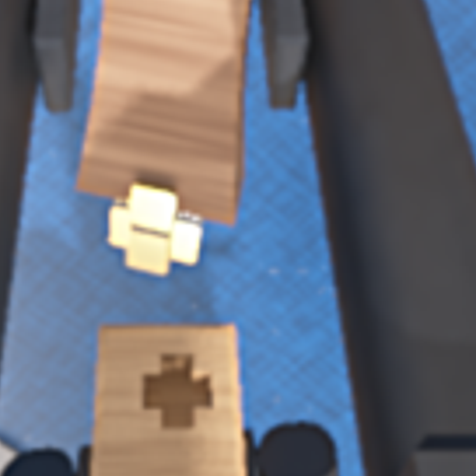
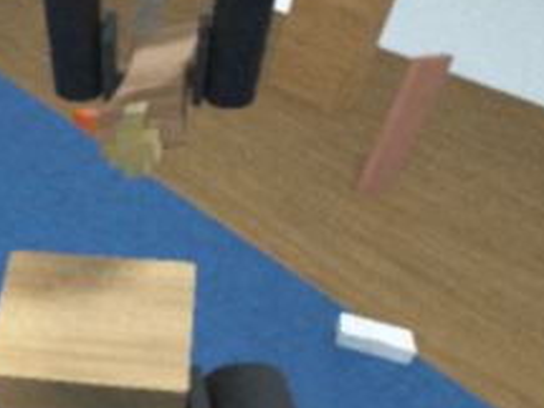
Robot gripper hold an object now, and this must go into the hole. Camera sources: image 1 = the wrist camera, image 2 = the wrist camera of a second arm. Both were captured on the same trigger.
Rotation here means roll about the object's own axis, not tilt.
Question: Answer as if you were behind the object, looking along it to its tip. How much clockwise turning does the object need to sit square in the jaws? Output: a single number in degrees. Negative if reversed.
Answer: -13
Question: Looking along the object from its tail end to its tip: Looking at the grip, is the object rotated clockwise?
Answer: yes
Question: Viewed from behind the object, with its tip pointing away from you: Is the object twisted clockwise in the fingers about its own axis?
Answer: yes
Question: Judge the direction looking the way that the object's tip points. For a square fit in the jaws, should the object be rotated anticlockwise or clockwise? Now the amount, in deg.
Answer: anticlockwise, 13°
